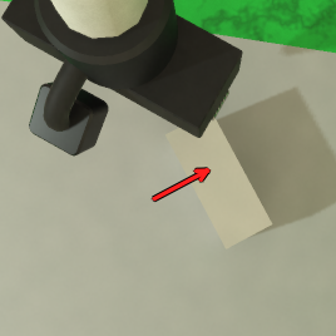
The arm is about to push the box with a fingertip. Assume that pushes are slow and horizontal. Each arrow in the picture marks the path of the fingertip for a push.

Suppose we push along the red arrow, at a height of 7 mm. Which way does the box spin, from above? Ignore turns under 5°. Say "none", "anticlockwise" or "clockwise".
clockwise
